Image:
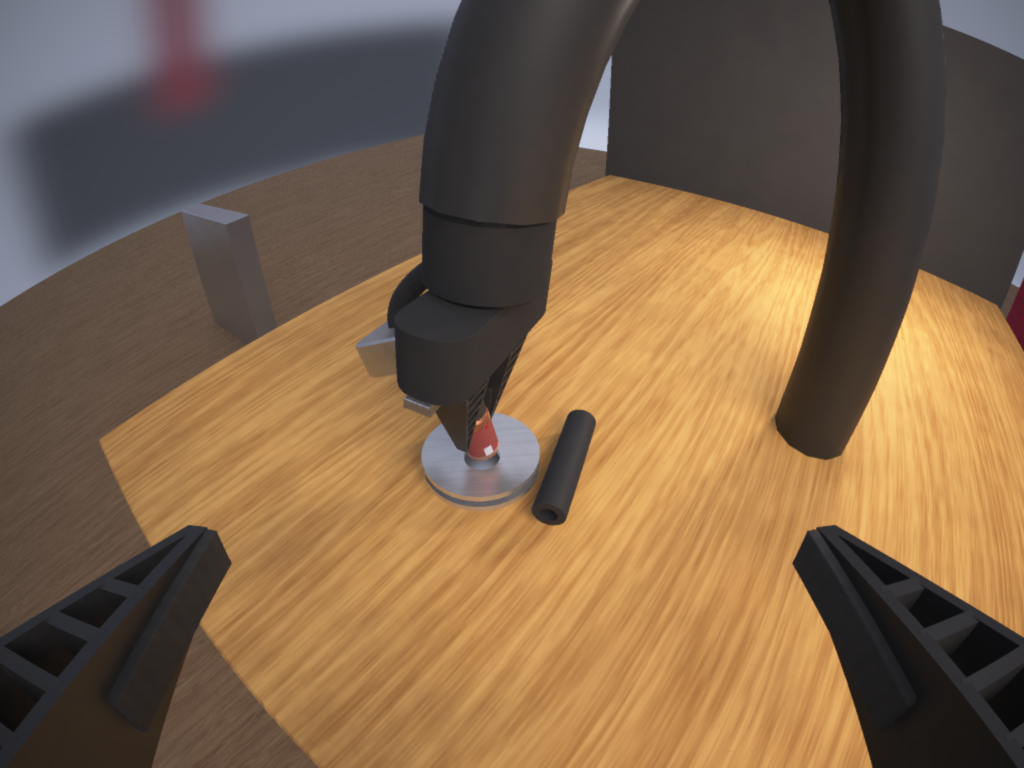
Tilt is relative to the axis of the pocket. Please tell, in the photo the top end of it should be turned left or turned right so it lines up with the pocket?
right
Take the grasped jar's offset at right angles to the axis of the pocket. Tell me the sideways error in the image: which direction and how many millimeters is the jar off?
Right, 1.6 mm
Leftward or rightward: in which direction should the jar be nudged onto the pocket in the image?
Leftward
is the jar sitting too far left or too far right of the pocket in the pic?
too far right
